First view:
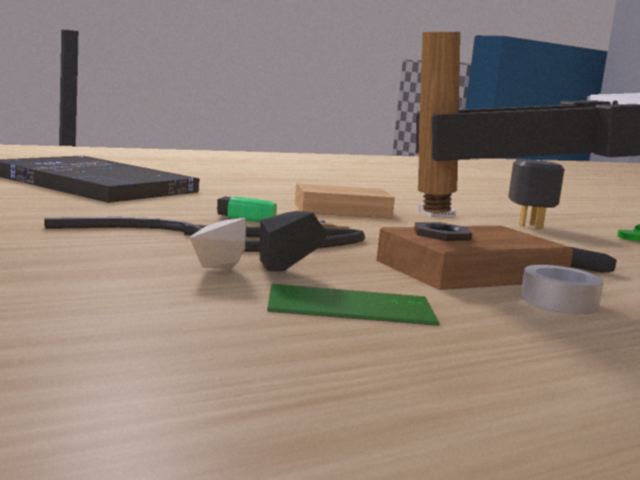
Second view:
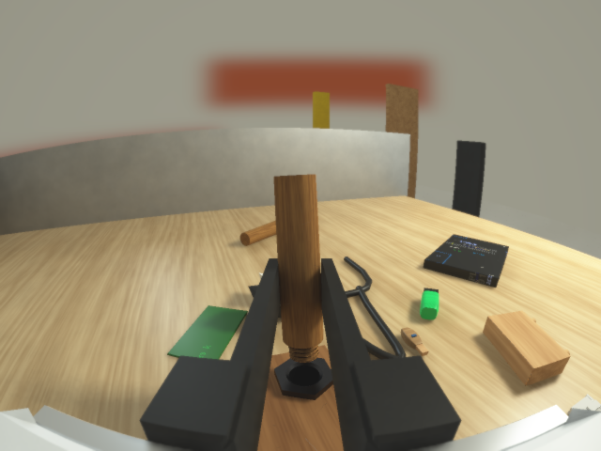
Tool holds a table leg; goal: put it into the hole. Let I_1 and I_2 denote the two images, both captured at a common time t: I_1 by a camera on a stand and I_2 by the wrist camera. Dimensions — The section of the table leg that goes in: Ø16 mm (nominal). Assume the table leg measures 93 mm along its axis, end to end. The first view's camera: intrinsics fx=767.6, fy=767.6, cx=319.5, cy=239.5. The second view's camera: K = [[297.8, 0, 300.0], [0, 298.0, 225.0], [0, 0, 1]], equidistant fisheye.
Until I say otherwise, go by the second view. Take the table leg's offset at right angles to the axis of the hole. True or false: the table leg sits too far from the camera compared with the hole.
True
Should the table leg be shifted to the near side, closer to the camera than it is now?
Yes
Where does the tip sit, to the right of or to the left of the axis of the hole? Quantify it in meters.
0.0003 m left
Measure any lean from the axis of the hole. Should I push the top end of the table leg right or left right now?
Right
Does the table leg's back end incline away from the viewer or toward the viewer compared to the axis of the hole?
away
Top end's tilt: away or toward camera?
away
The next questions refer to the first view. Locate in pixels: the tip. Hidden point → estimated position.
[437, 210]
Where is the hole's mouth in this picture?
[443, 227]
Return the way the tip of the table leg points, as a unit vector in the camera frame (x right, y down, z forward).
[0.02, 0.96, 0.28]
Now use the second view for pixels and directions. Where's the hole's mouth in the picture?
[304, 373]
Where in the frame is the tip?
[304, 355]
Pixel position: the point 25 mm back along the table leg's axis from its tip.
[301, 313]
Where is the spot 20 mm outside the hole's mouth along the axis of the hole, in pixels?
[304, 345]
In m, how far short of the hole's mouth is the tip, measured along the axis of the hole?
0.0094 m
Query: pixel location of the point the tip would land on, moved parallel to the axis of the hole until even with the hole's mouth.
[303, 367]
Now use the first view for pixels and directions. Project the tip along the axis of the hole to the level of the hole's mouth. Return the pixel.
[434, 227]
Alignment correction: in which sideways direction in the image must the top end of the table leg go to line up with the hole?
Right
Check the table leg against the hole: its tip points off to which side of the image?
Right
